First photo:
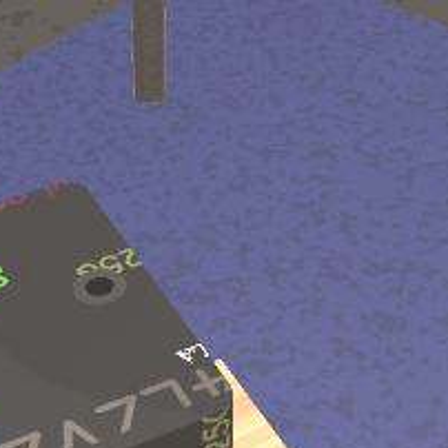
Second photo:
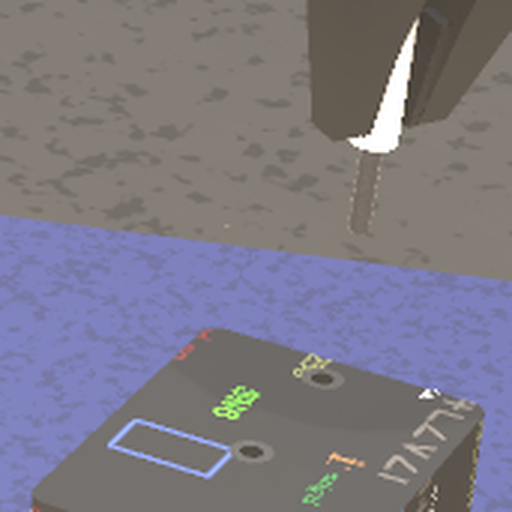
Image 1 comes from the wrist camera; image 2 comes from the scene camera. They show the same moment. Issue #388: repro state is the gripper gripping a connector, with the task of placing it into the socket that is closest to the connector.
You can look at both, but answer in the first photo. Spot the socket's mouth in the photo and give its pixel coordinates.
(99, 286)

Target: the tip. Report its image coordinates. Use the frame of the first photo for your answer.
(149, 98)

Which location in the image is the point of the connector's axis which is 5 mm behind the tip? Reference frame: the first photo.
(148, 59)

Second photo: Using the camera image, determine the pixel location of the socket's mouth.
(322, 378)

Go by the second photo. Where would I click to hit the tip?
(358, 231)

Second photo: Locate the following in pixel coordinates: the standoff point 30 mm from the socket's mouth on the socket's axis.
(339, 233)

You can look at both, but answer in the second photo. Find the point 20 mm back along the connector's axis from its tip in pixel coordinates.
(374, 131)

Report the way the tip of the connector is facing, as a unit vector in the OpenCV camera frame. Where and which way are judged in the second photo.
[-0.12, 0.88, 0.45]

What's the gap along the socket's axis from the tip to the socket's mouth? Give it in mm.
26 mm

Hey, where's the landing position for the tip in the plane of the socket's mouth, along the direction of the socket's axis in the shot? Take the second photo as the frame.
(343, 356)

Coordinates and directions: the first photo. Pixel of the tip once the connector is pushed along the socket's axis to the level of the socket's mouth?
(161, 263)

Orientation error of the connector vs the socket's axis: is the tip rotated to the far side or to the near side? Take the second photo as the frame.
near side

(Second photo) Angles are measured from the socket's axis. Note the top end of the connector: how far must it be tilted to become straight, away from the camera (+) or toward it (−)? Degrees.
-2°

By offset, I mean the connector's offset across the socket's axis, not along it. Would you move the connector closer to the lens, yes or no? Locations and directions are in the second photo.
Yes

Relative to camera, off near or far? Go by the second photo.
Far

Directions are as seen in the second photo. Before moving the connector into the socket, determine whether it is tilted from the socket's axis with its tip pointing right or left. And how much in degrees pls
left, 2°

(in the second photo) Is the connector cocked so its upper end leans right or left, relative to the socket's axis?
right

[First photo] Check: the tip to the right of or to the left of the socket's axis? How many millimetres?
right, 9 mm

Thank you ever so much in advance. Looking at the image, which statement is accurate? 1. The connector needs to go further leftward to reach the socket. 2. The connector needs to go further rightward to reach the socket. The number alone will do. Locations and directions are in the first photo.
1
